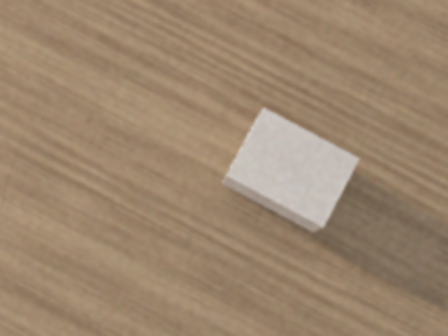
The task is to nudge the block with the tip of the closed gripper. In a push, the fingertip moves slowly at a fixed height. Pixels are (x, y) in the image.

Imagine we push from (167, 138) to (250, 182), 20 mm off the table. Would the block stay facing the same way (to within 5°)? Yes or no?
No

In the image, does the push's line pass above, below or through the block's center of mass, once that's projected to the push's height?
Below it
